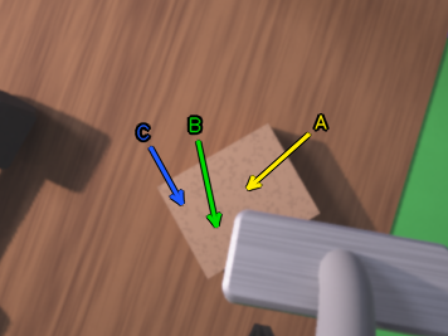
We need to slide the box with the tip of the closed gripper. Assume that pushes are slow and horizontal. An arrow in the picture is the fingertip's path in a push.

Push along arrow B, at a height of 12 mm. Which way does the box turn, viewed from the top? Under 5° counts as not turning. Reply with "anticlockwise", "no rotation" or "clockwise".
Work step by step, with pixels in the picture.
The push goes from (198, 141) to (216, 225).
In the picture, it goes mostly down.
The center of mass is at (239, 197).
The push's line passes left of the center of mass.
Pushing down, left of the center of mass, turns it counterclockwise.
Answer: anticlockwise
